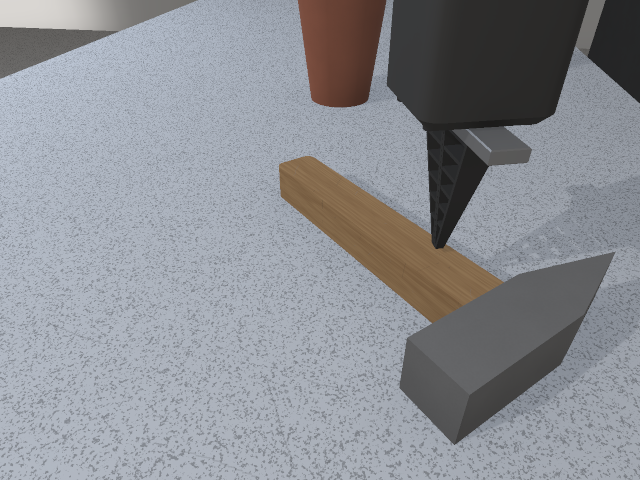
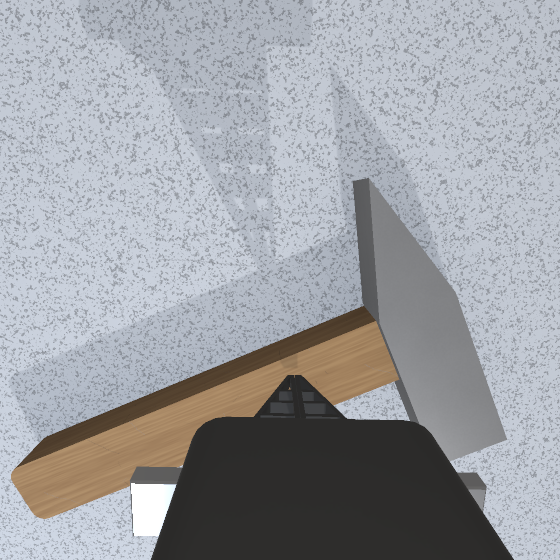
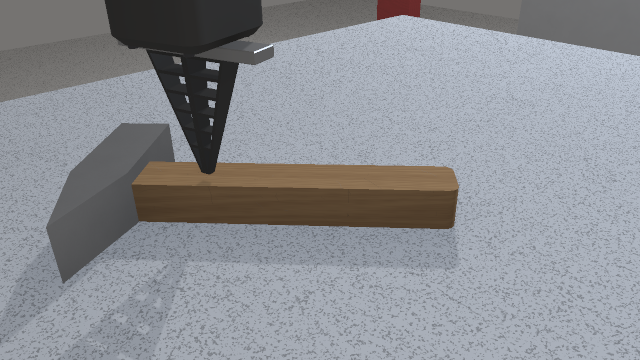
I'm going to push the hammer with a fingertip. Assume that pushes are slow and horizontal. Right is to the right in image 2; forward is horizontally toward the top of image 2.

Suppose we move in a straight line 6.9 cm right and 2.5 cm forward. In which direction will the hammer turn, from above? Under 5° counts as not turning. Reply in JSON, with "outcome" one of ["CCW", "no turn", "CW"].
{"outcome": "CW"}

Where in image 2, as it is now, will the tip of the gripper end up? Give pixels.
(465, 320)

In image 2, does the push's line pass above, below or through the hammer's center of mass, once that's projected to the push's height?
Above it

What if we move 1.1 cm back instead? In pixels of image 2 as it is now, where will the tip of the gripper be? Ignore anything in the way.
(294, 404)

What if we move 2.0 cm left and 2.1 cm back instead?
(248, 425)

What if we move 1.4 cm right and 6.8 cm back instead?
(324, 519)
